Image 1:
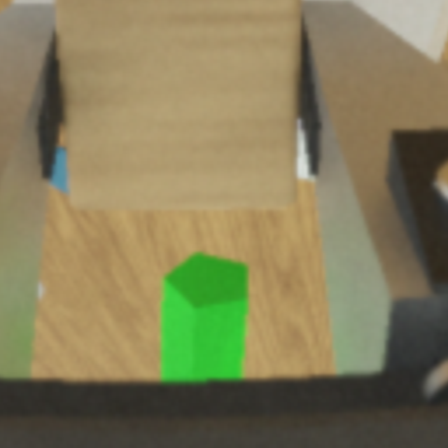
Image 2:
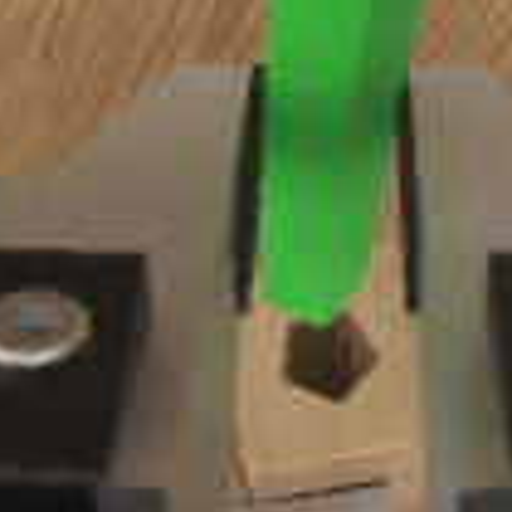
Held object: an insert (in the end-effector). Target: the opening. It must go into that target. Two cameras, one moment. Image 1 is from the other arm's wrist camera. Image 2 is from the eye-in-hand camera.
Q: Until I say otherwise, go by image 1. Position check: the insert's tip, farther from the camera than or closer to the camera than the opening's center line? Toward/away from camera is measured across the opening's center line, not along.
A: closer
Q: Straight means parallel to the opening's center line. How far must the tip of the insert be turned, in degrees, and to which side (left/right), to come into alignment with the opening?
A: 3 degrees, left
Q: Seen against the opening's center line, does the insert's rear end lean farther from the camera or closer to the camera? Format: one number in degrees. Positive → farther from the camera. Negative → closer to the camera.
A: +3
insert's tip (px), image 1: (209, 279)
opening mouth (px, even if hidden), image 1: (184, 155)
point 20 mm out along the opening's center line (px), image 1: (188, 292)
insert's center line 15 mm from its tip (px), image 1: (205, 365)
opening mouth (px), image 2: (328, 354)
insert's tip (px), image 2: (308, 274)
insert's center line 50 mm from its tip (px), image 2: (334, 27)
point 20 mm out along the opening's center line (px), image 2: (323, 285)
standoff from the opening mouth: 17 mm
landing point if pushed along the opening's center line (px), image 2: (314, 334)
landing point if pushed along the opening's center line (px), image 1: (207, 159)
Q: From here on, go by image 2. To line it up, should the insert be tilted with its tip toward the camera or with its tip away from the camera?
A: Tilt it 3° with its tip toward the camera.
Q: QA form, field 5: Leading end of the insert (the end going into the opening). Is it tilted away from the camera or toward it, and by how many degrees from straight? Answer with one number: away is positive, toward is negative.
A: 3°
